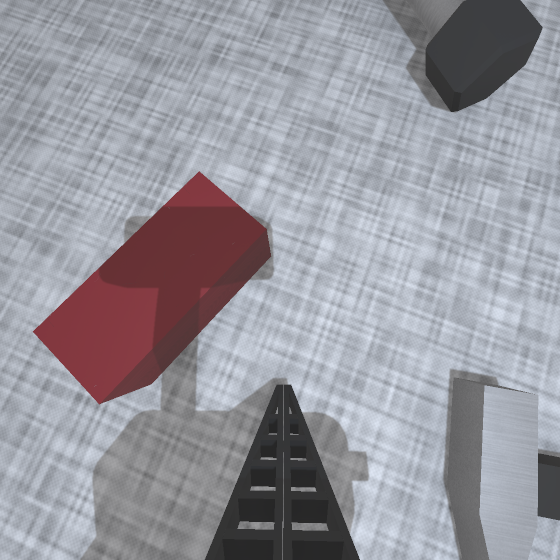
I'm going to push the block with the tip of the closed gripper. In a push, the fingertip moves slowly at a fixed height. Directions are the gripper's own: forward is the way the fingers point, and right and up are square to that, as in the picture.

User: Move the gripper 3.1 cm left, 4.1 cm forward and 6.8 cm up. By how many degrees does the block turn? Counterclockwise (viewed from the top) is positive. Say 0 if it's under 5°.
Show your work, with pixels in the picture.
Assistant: The push goes from [283, 390] to [235, 255].
In the picture, it goes mostly up.
The center of mass is at [173, 287]. Projected to the push's height, it's at [183, 291].
The push's line passes right of the center of mass.
Pushing up, right of the center of mass, turns it counterclockwise.
Answer: 19

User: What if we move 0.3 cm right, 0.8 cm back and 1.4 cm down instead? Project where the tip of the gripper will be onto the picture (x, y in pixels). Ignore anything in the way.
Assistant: [288, 420]
